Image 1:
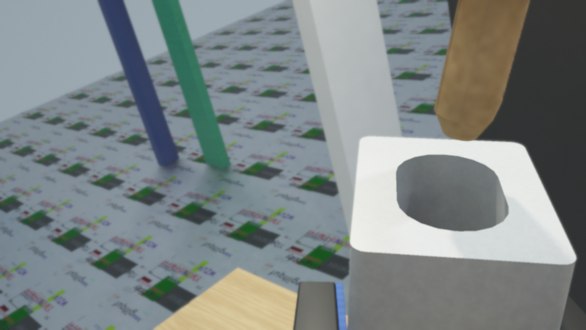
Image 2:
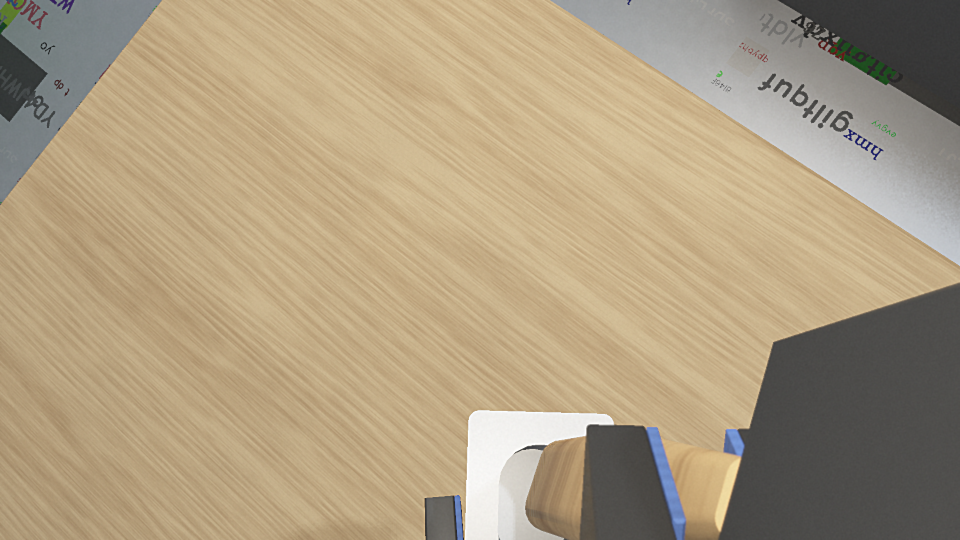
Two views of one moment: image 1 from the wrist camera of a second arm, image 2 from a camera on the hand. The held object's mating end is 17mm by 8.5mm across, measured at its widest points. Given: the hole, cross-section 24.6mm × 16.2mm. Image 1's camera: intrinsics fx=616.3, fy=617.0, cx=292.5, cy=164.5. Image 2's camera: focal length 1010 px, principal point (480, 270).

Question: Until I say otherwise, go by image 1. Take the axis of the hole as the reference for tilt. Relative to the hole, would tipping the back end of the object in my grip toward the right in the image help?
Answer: No
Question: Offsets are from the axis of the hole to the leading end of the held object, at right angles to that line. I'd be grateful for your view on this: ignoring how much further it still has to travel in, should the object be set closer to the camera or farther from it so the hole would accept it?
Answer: closer
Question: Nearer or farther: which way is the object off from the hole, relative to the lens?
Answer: Farther
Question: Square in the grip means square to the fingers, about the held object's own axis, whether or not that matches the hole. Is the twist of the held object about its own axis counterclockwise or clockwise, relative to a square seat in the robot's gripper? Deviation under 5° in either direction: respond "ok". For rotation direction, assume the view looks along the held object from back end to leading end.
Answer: Clockwise
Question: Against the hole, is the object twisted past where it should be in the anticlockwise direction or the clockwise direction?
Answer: clockwise
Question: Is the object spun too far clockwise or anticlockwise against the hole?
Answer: clockwise
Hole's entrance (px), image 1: (449, 188)
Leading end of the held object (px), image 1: (462, 128)
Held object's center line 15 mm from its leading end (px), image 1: (486, 33)
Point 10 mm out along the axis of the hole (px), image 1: (455, 128)
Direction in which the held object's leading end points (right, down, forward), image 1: [-0.10, 0.88, 0.46]
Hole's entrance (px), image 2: (539, 508)
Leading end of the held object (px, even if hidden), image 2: (551, 485)
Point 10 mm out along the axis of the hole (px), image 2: (542, 510)
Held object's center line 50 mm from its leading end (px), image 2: (615, 489)
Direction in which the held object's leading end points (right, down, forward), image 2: [-0.11, 0.19, 0.97]
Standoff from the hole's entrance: 8.2 mm
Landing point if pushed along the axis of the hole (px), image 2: (548, 484)
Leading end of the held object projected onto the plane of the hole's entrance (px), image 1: (457, 175)
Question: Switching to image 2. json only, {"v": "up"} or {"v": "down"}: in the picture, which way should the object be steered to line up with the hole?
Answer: {"v": "down"}
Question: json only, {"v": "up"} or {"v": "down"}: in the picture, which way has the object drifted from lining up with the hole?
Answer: {"v": "up"}
